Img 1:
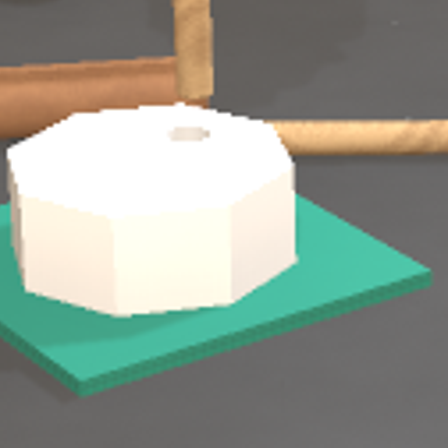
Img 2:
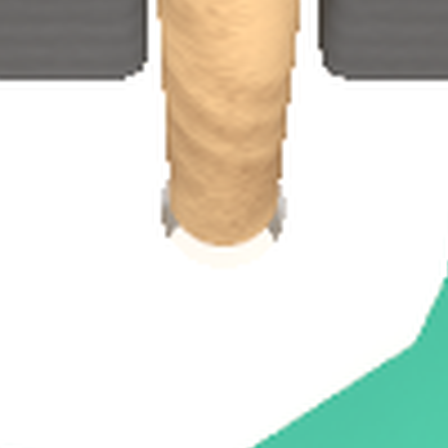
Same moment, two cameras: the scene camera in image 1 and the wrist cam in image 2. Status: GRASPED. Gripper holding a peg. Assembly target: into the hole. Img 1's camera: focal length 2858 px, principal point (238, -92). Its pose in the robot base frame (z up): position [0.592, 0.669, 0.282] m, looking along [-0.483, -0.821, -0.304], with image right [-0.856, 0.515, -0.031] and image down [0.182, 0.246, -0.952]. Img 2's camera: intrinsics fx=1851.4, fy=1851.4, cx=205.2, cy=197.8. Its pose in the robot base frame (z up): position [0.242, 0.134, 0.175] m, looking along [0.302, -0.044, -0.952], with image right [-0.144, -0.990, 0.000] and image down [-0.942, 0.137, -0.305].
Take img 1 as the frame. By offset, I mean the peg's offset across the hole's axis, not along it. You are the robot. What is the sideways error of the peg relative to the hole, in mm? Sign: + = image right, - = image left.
+2.0 mm

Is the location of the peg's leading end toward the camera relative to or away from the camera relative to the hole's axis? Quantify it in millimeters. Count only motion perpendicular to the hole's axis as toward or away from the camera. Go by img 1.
0.7 mm away

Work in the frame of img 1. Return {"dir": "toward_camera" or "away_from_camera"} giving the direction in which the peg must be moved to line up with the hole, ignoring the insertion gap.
{"dir": "toward_camera"}
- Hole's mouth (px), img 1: (188, 134)
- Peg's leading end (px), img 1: (195, 94)
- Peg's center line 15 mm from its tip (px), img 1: (192, 34)
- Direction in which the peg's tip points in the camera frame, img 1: [0.03, 0.95, 0.30]
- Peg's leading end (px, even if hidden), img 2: (223, 196)
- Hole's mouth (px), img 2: (223, 207)
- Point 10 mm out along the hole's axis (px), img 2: (224, 168)
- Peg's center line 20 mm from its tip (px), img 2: (226, 105)
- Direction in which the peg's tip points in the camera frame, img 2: [0.00, 0.31, 0.95]
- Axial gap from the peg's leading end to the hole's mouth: 9.8 mm
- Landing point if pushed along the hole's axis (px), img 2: (222, 232)
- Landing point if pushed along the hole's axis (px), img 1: (196, 132)
